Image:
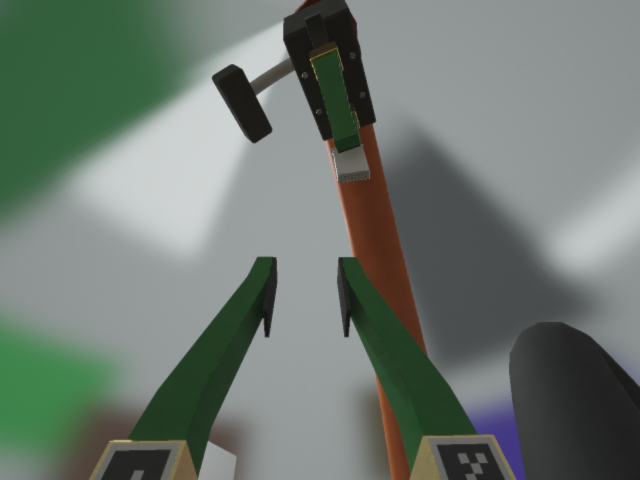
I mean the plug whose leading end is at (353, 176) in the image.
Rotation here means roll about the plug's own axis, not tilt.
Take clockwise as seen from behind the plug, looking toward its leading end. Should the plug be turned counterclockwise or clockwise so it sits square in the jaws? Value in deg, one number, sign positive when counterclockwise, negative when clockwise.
-13.4
